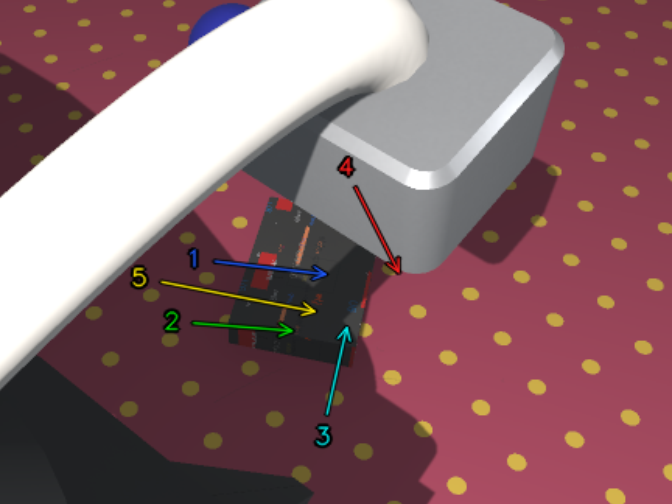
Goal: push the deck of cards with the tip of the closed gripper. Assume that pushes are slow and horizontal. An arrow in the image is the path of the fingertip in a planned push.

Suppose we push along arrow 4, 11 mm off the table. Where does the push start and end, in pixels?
From (355, 187) to (398, 271)

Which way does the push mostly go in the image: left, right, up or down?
down

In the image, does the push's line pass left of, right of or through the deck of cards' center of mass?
Right of it

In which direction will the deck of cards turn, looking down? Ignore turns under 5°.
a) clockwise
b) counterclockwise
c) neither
a
